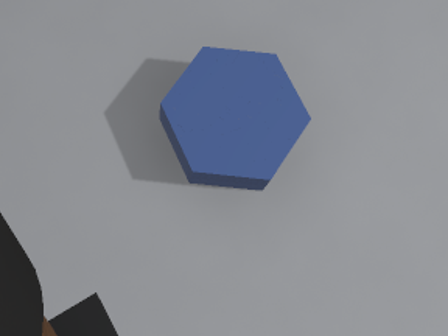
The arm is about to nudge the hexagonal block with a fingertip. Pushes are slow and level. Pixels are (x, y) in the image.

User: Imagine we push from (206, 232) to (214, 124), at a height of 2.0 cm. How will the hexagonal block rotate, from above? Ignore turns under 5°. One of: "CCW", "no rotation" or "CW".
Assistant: CW
